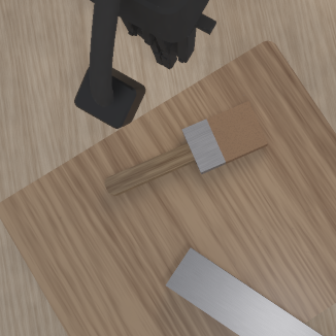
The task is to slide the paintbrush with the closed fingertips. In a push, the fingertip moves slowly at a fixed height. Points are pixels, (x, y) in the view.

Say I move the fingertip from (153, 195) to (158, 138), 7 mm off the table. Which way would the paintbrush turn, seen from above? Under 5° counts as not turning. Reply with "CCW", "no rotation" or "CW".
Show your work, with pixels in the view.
In the view, it goes mostly up.
The center of mass is at (197, 149).
The push's line passes left of the center of mass.
Pushing up, left of the center of mass, turns it clockwise.
Answer: CW
